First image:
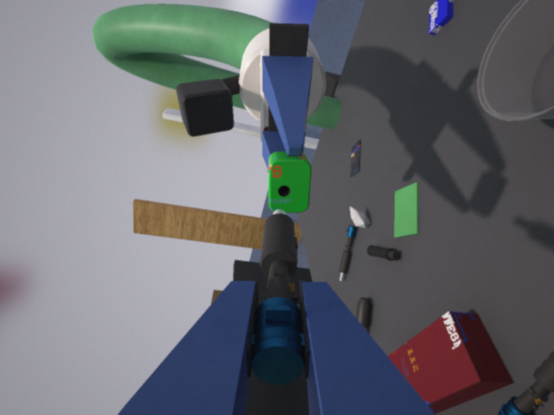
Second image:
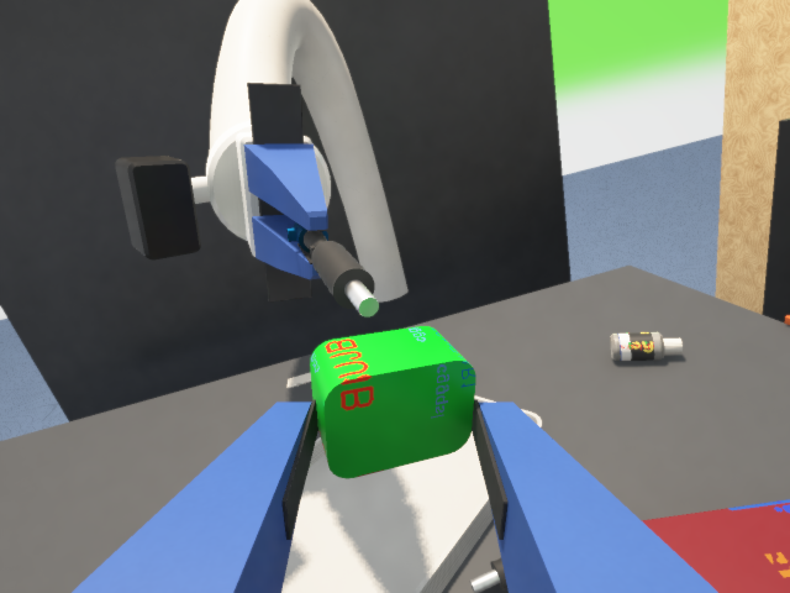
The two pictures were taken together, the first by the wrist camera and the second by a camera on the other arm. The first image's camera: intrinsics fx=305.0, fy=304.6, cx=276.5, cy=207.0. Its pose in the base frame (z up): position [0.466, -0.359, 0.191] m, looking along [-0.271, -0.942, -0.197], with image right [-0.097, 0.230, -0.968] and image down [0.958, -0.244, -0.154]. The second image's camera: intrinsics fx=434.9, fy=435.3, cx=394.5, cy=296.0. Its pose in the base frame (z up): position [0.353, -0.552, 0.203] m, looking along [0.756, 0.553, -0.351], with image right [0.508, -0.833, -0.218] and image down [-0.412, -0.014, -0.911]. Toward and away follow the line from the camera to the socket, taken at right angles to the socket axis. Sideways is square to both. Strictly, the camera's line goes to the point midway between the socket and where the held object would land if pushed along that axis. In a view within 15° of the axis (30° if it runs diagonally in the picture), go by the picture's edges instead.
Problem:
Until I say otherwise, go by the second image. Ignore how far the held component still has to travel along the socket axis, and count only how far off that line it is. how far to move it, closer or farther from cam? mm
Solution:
farther, 1.7 mm

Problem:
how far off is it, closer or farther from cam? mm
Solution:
closer, 1.7 mm

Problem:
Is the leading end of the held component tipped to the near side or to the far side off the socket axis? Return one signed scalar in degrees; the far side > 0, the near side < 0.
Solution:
4

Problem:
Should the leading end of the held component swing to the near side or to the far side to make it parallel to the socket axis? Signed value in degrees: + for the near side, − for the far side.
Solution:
4

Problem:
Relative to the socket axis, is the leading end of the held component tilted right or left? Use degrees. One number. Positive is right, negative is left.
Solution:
1
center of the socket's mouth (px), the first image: [284, 191]
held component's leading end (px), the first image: [279, 215]
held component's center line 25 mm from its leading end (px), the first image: [279, 241]
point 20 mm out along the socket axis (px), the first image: [286, 208]
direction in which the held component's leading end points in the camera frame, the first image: [0.01, -0.37, 0.93]
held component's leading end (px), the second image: [368, 307]
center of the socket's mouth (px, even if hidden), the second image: [386, 362]
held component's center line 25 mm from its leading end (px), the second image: [342, 273]
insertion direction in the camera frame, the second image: [0.32, 0.35, -0.88]
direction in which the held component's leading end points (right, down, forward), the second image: [0.38, 0.39, -0.84]
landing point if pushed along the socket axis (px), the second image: [397, 346]
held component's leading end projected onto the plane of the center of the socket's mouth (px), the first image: [277, 195]
